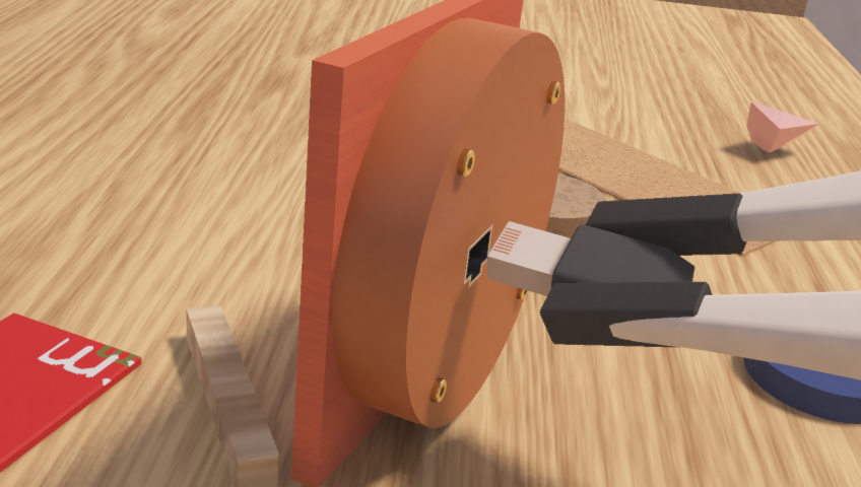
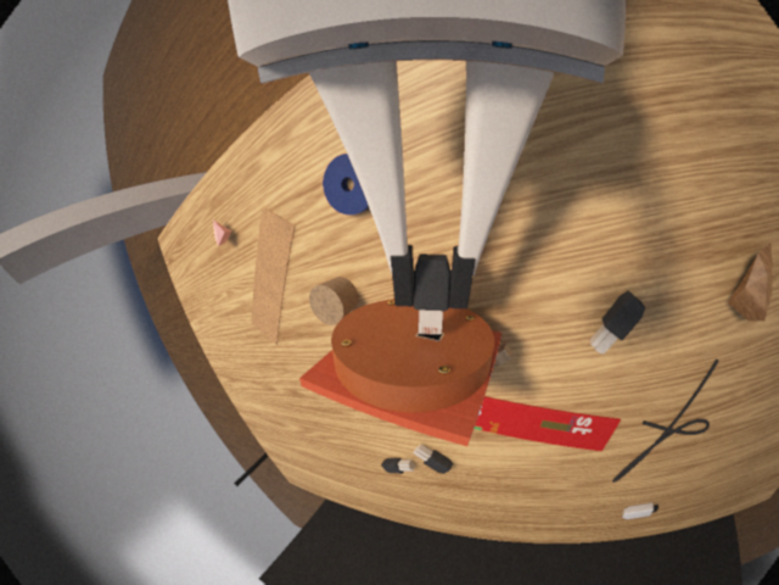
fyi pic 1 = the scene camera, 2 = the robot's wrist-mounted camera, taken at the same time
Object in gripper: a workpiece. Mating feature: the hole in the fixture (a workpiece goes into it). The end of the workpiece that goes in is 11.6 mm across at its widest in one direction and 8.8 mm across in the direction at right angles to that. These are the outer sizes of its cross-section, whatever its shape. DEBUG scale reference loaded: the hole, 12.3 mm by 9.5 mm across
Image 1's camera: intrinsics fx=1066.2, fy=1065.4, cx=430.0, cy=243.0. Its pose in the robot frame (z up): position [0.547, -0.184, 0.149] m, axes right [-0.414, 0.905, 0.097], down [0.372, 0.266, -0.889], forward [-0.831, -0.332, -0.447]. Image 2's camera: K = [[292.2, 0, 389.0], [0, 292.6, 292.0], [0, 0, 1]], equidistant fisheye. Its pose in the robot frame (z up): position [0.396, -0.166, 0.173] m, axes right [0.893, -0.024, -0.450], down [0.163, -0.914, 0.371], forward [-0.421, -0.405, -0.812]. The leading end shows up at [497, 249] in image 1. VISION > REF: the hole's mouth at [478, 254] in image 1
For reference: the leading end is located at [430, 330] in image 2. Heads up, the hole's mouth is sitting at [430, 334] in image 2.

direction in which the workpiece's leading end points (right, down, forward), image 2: [0.02, 0.91, 0.40]
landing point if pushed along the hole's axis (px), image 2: [429, 337]

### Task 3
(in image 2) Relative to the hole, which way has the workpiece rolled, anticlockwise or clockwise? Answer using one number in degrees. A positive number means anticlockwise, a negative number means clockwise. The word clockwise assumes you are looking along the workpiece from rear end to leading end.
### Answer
18

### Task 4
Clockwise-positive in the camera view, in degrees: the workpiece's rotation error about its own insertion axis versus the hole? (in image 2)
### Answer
-18°
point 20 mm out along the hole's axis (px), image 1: [566, 279]
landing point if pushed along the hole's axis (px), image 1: [478, 244]

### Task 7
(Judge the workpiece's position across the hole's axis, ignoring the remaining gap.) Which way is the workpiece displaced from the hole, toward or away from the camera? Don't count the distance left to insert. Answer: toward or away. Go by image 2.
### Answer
toward

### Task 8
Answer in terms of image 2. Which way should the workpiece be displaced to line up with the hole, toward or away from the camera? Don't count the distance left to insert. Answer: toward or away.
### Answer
away
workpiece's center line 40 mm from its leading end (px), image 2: [432, 257]
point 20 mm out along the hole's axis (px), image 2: [431, 301]

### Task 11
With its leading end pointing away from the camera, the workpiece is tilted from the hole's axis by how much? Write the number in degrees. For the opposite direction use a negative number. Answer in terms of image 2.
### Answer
0

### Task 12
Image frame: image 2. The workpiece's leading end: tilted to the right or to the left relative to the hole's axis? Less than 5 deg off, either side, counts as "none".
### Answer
none
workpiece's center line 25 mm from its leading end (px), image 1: [610, 282]

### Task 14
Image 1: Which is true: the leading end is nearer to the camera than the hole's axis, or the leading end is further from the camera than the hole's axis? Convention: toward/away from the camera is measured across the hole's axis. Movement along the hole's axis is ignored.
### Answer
nearer

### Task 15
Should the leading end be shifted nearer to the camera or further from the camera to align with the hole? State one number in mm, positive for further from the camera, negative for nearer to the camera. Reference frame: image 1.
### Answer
2.0
